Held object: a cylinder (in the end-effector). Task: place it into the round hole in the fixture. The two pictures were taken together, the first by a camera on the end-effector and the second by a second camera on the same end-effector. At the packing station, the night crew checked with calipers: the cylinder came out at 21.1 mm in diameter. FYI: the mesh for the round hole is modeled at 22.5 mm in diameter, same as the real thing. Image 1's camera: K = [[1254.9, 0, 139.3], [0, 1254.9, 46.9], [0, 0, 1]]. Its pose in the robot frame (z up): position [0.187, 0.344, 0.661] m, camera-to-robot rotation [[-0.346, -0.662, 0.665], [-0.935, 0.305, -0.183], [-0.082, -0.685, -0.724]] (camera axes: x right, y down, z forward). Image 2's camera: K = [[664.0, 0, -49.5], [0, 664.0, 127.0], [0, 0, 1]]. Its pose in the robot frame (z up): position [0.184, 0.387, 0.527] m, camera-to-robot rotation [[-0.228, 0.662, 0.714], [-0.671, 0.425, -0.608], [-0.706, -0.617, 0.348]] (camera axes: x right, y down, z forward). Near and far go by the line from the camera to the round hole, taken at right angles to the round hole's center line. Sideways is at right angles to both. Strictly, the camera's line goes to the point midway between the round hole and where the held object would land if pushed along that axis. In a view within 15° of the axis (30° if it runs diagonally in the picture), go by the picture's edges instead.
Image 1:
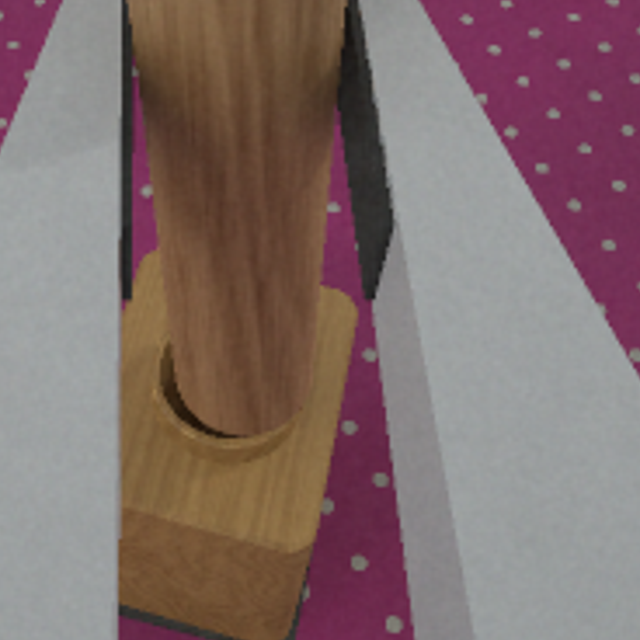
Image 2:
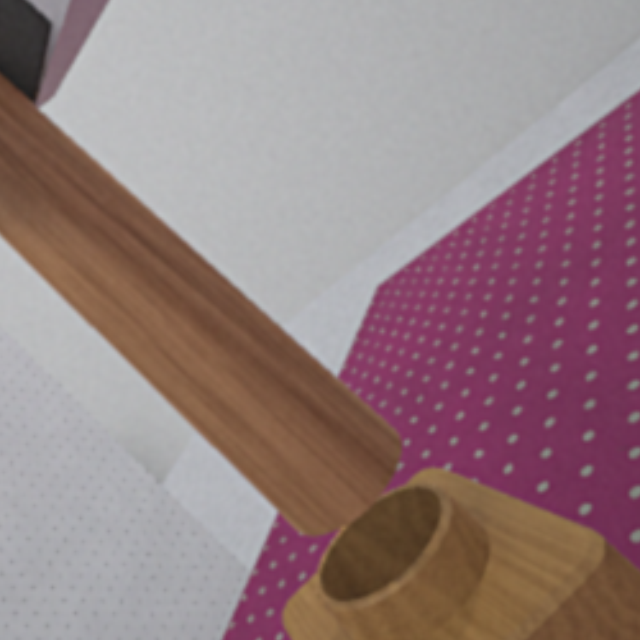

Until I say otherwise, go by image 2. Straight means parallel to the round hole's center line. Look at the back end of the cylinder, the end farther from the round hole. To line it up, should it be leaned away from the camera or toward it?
Away
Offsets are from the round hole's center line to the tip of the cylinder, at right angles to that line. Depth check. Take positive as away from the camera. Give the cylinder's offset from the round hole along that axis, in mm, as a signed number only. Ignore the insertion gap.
-3.6
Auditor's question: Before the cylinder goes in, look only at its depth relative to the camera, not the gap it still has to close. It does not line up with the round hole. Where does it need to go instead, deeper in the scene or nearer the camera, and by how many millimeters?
Deeper in the scene, 3.6 mm
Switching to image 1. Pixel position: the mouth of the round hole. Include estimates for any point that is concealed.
(228, 373)
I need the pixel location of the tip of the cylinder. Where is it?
(243, 368)
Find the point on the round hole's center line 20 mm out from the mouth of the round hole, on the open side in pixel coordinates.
(235, 309)
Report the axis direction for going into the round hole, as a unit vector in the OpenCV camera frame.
[0.00, 0.67, 0.74]
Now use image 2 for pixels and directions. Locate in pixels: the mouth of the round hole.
(378, 541)
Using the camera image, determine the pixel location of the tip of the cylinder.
(343, 477)
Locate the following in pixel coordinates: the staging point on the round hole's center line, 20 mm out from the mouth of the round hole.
(269, 430)
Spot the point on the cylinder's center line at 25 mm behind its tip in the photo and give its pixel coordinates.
(210, 352)
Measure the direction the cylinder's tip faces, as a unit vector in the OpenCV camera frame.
[0.70, 0.67, -0.26]
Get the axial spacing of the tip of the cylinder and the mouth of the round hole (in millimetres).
9.8
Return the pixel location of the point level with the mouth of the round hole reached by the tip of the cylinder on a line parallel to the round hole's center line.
(401, 536)
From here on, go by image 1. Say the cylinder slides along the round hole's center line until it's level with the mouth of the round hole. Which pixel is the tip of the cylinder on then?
(239, 398)
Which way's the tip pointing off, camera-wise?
Away from the camera.
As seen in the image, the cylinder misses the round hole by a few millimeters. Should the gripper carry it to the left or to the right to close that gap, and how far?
To the left, 2.3 mm
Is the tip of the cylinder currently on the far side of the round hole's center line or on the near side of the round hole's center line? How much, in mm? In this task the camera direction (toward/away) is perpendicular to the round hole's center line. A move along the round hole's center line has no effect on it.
4.1 mm to the near side
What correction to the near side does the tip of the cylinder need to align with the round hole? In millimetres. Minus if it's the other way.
-4.1
